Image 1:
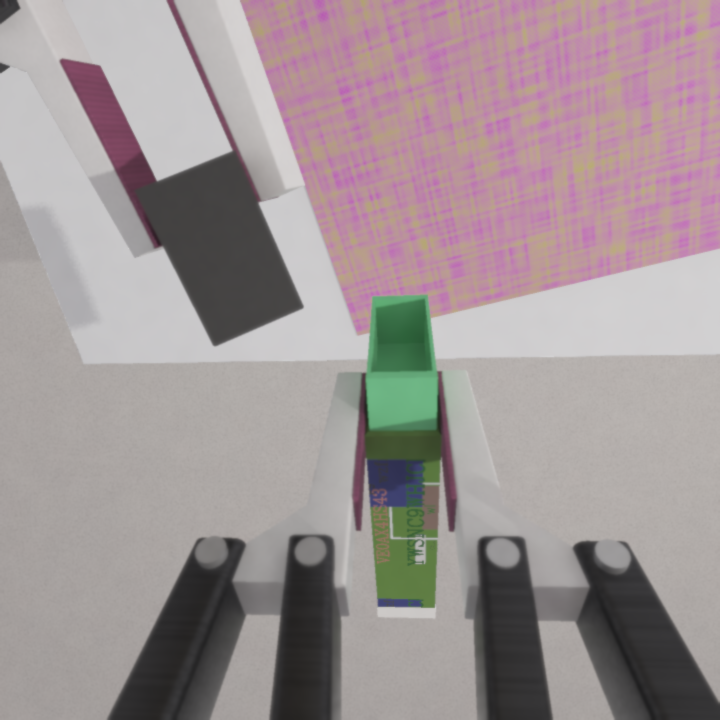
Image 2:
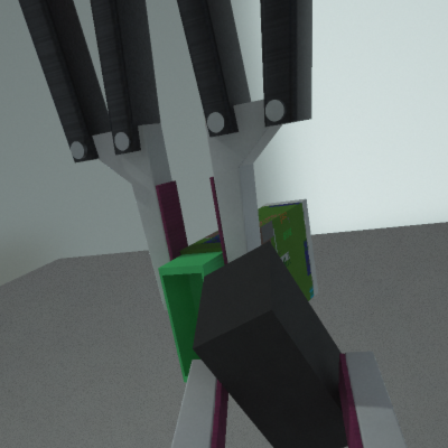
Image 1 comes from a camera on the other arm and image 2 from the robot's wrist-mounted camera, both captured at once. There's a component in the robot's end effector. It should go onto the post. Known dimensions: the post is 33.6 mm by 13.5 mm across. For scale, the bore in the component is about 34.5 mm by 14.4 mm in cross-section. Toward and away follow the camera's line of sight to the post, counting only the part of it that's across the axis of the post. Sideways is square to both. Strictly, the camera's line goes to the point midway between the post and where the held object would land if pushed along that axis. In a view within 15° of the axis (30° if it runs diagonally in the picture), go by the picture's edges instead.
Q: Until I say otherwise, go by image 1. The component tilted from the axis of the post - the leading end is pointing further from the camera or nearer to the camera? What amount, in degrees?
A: Nearer, 18 degrees
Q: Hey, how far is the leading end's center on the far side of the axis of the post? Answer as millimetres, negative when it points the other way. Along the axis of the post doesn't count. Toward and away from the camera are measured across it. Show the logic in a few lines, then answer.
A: Image 1: leading end at (259, 313), post at (400, 331)
Image 2: leading end at (278, 319), post at (192, 327)
Let g be the gap along the axis, d the offset away from image 1's camera, and s the offset to the right in image 1
s ≈ -28.9 mm
In image 1 it looks 4.4 mm out along the axis: 0.85 g + 0.51 d + 0.08 s = 4.4
In image 2 it looks 10.7 mm across the axis (down is positive): 0.92 d - 0.39 s = 10.7
Solving: g = 8.3 mm, d = -0.6 mm
=> -0.6
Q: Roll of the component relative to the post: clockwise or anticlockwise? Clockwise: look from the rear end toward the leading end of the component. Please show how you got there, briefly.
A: Across its leading end, its midline runs from (221, 329) to (297, 296)
Matched to the post, that would run from (224, 326) to (296, 299)
So it's rolled about 19° anticlockwise
=> Anticlockwise
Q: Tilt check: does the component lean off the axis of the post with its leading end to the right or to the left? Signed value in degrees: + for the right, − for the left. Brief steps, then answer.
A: Leading end at (259, 313)
20 mm back along its center line: (215, 218)
If it were straight, that would be at (240, 216)
The difference has a component of 31.0 px to the left
At about 5.41 px/mm, that's 31.0 / 5.41 = 5.7 mm
Its rear end leans asin(5.7 / 20) = 17° that way, so its leading end points to the right
=> 17
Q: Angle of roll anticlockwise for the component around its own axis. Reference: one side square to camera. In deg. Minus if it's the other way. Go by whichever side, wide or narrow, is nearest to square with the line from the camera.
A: -3
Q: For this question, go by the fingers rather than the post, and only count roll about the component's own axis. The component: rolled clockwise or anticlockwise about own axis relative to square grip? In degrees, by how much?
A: Anticlockwise, 27 degrees
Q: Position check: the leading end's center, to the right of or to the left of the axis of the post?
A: Left
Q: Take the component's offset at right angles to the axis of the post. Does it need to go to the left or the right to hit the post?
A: right
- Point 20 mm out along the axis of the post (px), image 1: (398, 243)
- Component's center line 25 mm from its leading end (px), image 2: (281, 390)
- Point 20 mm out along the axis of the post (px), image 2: (153, 358)
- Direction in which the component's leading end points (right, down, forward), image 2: [0.05, -0.60, 0.80]
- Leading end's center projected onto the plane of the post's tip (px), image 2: (289, 307)
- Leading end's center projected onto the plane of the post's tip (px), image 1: (266, 346)
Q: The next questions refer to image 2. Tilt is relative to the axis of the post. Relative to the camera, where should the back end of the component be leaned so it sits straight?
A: Away from the camera
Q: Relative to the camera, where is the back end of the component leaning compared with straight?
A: Toward the camera
